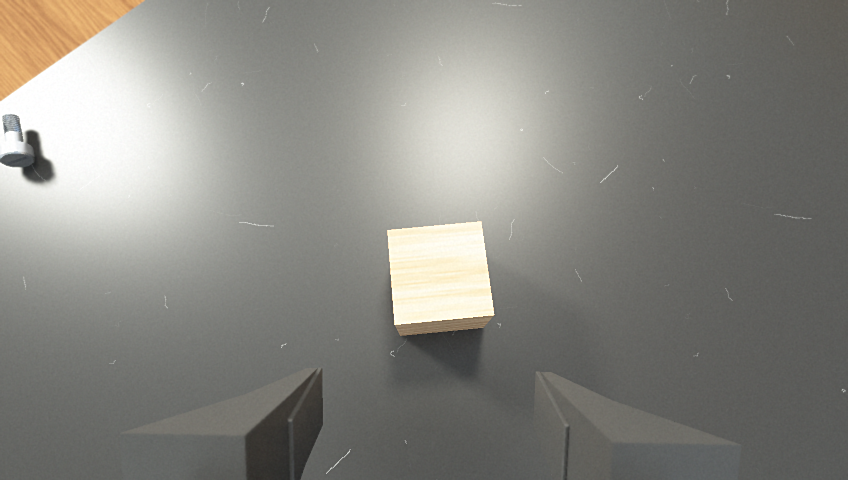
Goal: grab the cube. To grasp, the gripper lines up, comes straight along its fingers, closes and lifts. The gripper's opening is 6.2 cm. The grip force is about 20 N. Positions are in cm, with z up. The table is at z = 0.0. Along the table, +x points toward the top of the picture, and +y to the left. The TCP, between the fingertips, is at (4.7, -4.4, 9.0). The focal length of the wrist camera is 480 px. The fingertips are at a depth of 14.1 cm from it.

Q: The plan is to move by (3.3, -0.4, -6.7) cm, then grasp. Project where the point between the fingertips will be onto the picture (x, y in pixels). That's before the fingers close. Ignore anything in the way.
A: (436, 318)

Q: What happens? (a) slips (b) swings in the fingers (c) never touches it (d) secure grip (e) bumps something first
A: d
